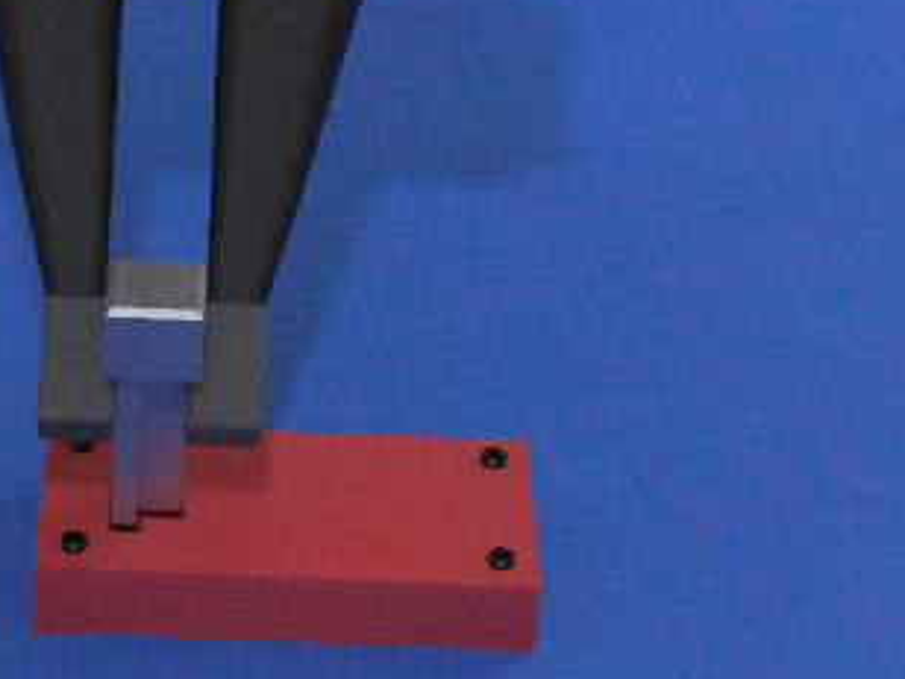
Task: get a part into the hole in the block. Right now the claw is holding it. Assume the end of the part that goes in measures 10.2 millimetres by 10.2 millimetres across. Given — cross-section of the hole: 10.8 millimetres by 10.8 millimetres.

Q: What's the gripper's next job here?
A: It's lined up and straight, so slide it straight in.
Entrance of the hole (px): (147, 508)
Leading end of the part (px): (146, 506)
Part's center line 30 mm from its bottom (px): (153, 341)
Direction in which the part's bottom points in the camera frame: [-0.05, 0.88, 0.47]

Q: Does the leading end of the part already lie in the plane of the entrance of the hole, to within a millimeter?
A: Yes
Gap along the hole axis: 0.2 mm
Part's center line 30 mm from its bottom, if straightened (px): (154, 341)
